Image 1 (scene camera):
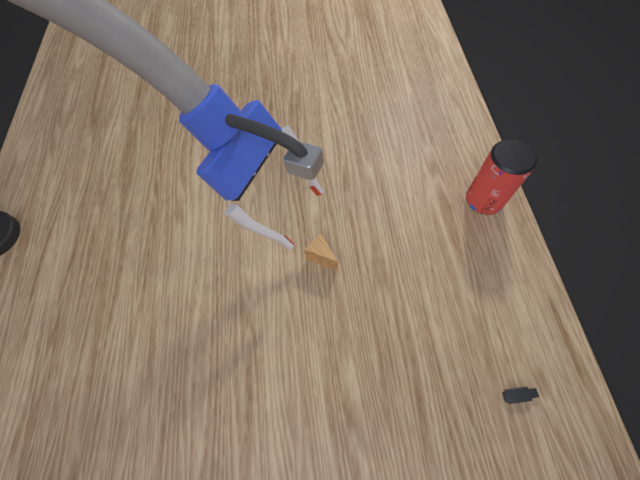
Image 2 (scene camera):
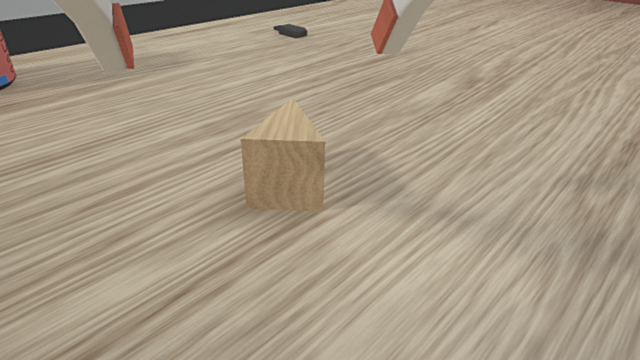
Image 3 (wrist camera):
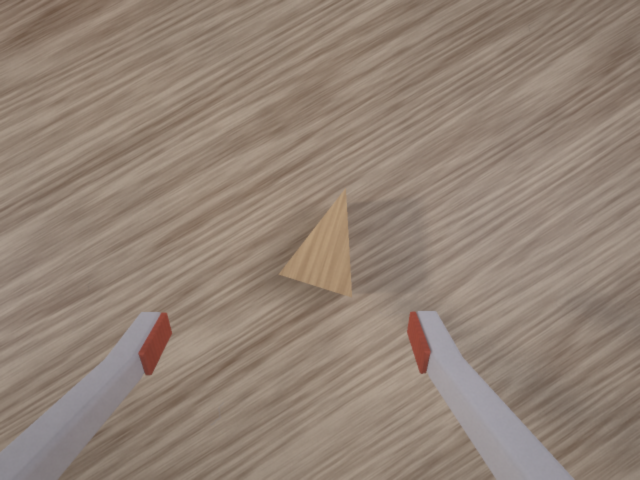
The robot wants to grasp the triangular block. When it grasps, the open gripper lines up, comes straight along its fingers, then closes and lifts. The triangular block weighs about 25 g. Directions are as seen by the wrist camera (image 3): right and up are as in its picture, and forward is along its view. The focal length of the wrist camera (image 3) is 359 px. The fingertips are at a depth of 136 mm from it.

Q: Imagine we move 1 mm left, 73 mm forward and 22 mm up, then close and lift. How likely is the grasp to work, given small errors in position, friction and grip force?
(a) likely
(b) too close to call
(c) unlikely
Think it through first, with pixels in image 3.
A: Open fingertips: (221, 255) and (376, 255)
Their height above the table: 15 mm
Way in: clear.
The fingers overlap it by 34 mm from their tips.
Width at the pads: 36 mm
Once gripped, the pads press on it head-on.
Weight: about 25 g
Center of mass: (324, 255)
The pads can hold that.
Answer: a
